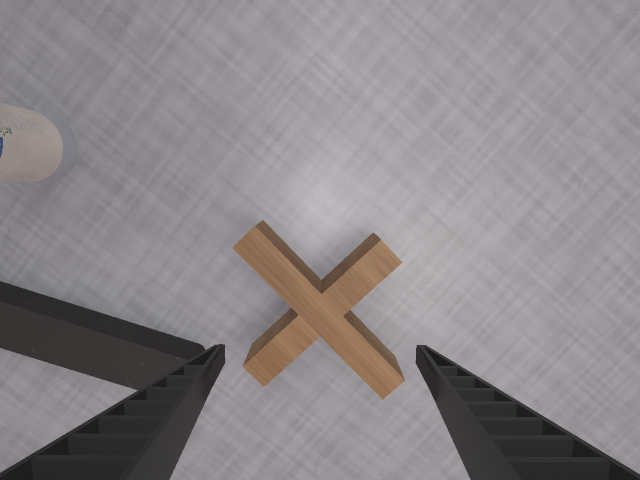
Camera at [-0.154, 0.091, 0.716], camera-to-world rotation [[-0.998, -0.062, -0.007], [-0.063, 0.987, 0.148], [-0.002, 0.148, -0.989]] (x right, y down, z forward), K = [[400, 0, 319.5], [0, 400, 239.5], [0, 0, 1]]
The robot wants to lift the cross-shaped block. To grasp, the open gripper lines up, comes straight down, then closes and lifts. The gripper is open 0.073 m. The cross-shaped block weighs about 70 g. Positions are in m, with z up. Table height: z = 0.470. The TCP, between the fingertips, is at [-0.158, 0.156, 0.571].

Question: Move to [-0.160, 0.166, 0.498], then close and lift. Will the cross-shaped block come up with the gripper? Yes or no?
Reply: Yes
